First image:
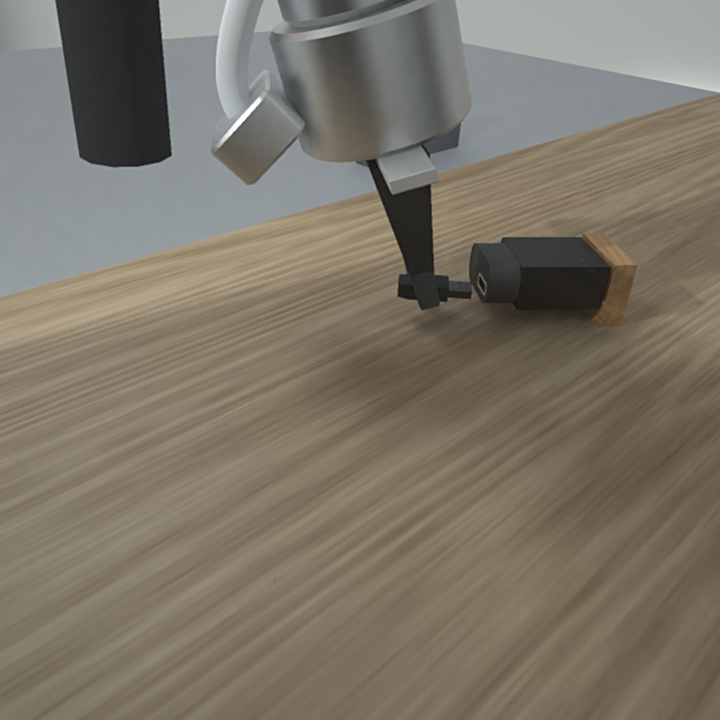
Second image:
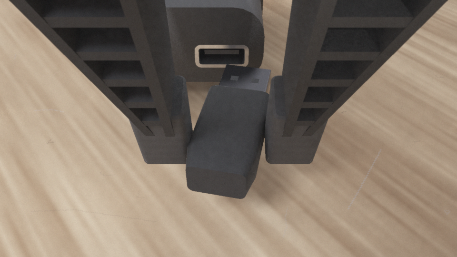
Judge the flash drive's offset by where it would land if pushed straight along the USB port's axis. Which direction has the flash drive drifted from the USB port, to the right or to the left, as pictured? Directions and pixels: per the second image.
It has drifted to the right.
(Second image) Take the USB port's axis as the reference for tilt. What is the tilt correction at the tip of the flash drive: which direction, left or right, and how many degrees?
Left, 12.0°
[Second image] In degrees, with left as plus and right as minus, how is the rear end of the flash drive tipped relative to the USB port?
+12.0°
